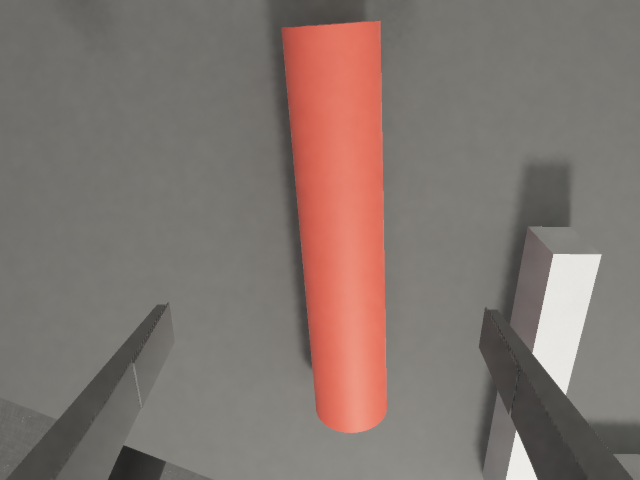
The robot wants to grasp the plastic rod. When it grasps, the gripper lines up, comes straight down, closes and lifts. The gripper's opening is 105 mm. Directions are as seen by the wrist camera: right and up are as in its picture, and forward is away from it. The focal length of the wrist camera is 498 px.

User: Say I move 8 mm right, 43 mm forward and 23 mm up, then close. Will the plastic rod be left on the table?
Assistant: Yes

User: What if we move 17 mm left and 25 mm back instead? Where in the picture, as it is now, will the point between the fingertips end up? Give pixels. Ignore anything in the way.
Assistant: (266, 339)

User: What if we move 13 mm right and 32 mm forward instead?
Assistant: (356, 311)

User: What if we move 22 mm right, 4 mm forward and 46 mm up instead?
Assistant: (389, 190)

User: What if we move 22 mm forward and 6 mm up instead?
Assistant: (325, 299)

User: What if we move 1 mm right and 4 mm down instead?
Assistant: (330, 335)

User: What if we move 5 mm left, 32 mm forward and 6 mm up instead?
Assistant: (313, 296)
